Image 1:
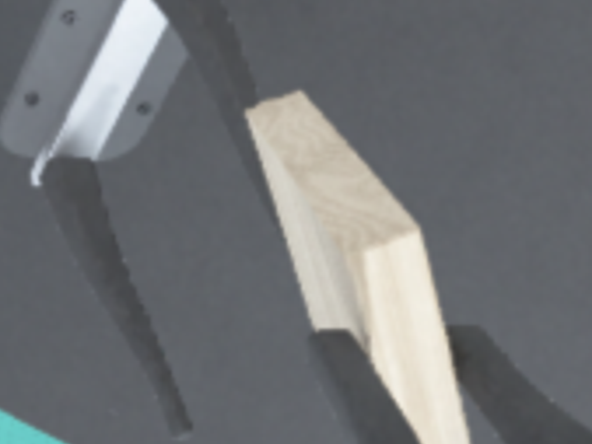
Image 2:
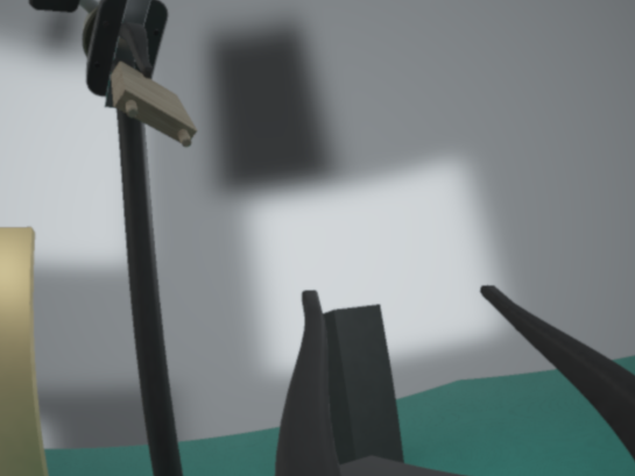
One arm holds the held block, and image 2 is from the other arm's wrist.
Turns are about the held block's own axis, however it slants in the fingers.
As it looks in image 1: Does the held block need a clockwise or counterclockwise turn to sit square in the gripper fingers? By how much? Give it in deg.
22 degrees clockwise
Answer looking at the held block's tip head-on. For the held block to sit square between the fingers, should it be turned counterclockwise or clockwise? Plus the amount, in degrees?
22 degrees counterclockwise
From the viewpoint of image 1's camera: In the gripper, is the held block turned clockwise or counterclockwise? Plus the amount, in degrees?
22 degrees counterclockwise
